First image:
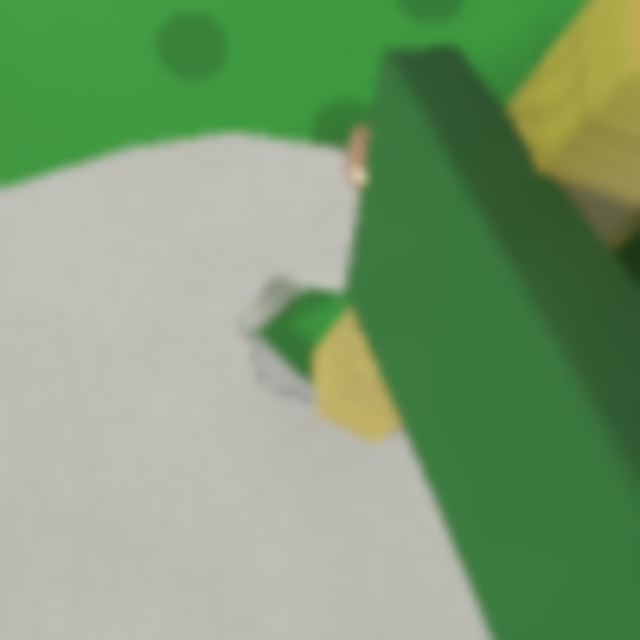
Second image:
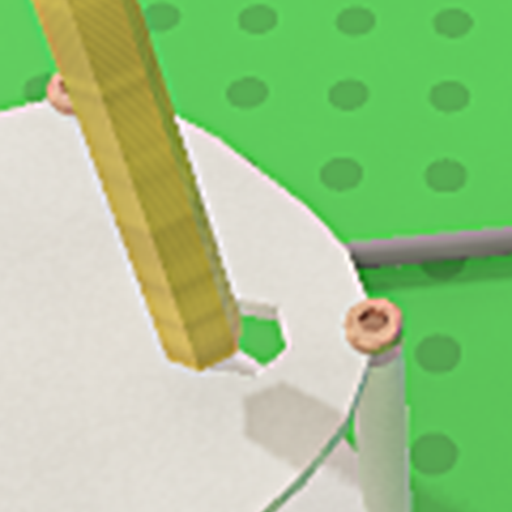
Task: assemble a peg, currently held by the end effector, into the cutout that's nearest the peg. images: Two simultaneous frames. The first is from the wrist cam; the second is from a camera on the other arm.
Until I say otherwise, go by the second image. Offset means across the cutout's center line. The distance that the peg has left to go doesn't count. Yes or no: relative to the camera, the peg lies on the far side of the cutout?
No
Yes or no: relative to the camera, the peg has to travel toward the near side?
No
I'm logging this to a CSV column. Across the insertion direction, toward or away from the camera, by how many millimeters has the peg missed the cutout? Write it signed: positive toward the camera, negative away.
3
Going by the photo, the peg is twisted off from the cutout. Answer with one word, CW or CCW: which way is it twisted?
CW
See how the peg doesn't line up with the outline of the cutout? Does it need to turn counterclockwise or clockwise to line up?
counterclockwise
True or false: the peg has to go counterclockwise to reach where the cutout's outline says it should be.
True.
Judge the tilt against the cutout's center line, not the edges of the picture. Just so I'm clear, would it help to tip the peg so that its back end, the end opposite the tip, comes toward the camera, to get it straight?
Yes
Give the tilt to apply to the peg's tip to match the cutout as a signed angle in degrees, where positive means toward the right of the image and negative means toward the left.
-5°
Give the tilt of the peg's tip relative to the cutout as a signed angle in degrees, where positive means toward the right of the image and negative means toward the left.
+5°
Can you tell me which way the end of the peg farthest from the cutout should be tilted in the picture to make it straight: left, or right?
Right
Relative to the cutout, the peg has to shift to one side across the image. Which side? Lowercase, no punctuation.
right
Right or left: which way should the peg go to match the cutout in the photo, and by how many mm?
Right, 3 mm
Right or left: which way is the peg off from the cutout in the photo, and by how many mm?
Left, 3 mm
